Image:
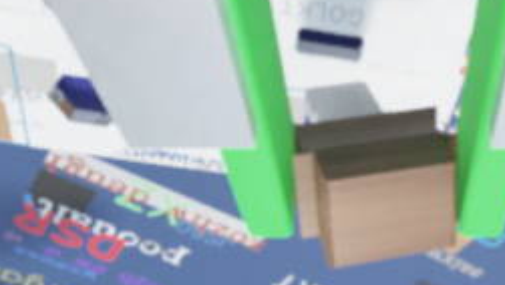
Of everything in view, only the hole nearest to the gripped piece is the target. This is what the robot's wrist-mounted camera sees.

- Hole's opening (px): (329, 45)
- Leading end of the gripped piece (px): (335, 94)
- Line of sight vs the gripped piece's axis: 25°
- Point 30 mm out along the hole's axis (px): (323, 120)
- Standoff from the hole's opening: 19.3 mm
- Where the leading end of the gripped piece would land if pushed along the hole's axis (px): (338, 48)
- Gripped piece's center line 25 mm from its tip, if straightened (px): (330, 165)
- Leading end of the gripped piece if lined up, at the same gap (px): (325, 92)

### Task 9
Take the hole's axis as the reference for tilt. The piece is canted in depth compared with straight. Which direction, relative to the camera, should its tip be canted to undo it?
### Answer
Toward the camera

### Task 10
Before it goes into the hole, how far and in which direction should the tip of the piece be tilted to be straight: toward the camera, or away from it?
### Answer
18° toward the camera

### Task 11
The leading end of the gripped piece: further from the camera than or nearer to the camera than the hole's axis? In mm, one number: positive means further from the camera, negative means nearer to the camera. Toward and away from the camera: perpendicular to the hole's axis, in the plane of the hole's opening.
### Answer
0.6

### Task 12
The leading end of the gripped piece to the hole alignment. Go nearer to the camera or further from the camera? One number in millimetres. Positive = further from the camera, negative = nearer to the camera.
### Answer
-0.6

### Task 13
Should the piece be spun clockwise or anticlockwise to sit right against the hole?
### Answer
clockwise

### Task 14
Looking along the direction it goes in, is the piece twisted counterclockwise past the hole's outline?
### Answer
Yes.

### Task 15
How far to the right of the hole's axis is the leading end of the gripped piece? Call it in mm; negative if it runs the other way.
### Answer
2.5

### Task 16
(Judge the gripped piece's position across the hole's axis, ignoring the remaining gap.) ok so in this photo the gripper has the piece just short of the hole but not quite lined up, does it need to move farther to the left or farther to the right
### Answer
farther to the left

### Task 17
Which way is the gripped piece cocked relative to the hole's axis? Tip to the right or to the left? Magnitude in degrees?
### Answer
12° left

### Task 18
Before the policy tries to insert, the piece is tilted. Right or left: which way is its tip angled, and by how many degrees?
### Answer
Left, 12 degrees
